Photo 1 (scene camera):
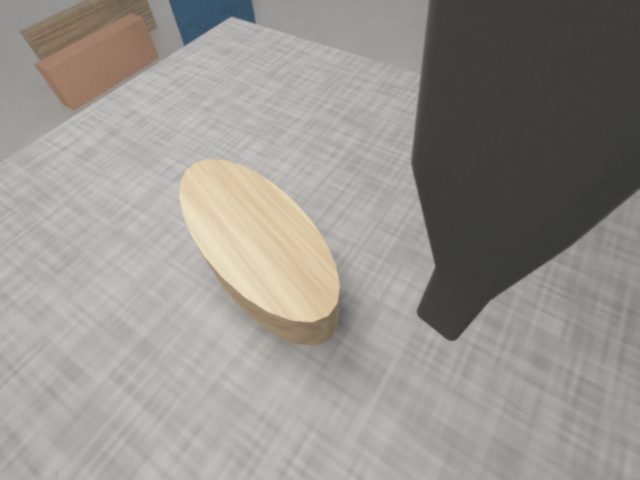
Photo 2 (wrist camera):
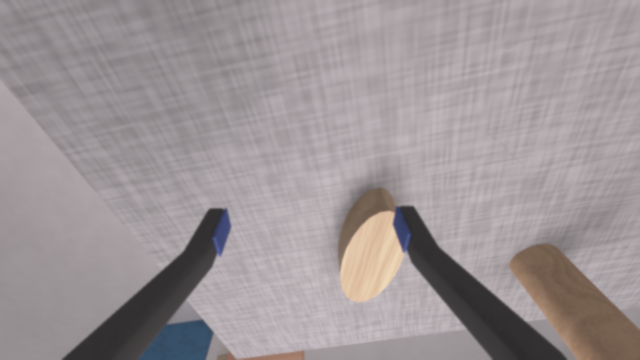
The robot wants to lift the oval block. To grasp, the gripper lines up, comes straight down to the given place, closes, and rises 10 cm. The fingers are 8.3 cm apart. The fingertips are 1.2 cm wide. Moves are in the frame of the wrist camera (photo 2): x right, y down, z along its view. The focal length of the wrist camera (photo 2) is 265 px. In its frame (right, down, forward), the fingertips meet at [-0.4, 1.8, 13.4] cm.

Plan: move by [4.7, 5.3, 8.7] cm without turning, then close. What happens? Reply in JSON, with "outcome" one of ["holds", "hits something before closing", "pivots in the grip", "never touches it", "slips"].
{"outcome": "never touches it"}

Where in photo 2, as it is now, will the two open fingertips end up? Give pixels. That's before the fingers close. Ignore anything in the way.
[322, 266] and [421, 264]

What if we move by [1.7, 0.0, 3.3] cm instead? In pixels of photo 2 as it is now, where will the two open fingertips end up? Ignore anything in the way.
[274, 209] and [406, 208]

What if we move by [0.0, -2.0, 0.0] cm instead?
[229, 176] and [393, 174]

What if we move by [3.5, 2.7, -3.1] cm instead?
[294, 298] and [504, 293]

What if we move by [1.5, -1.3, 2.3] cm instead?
[268, 190] and [408, 188]

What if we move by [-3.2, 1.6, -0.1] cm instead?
[165, 249] and [331, 246]

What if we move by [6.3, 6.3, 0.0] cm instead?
[354, 343] and [516, 338]

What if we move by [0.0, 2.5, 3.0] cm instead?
[246, 250] and [380, 248]
